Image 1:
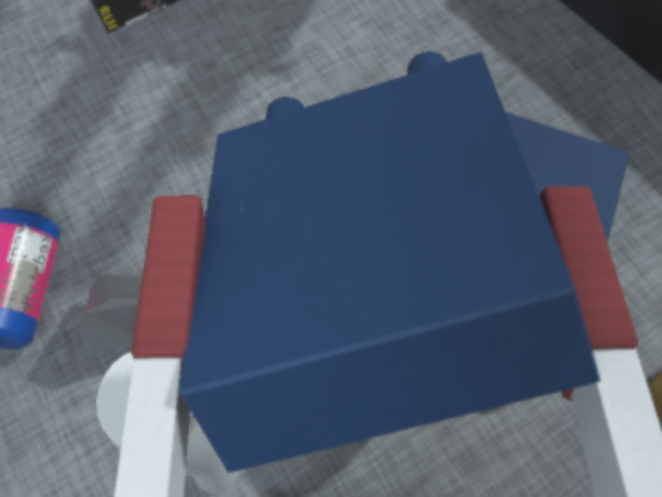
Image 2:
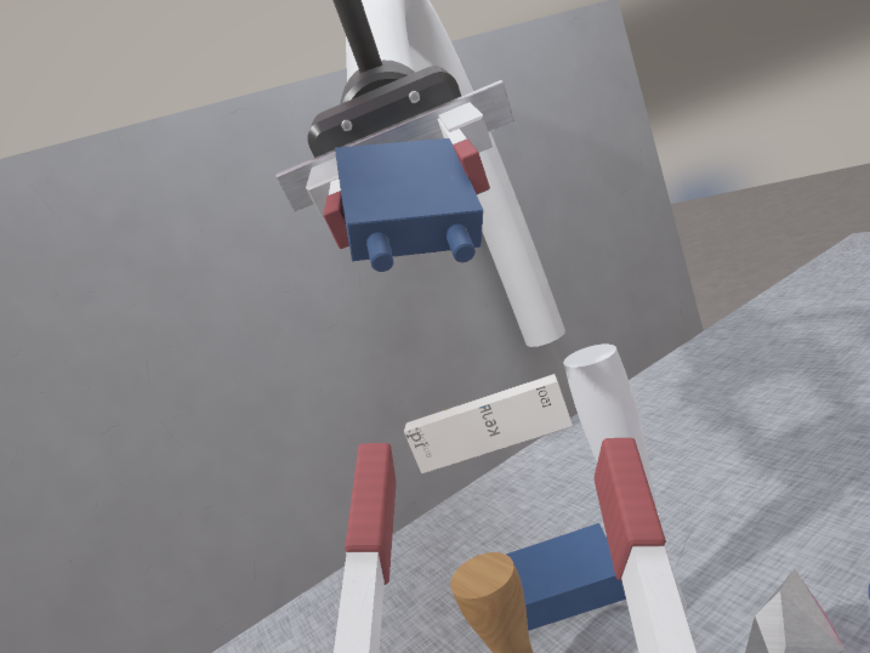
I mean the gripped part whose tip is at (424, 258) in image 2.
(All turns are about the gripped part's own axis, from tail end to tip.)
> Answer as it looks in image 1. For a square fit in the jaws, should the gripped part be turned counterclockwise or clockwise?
Clockwise
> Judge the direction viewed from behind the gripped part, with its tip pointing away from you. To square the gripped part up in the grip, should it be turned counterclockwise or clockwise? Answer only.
Clockwise
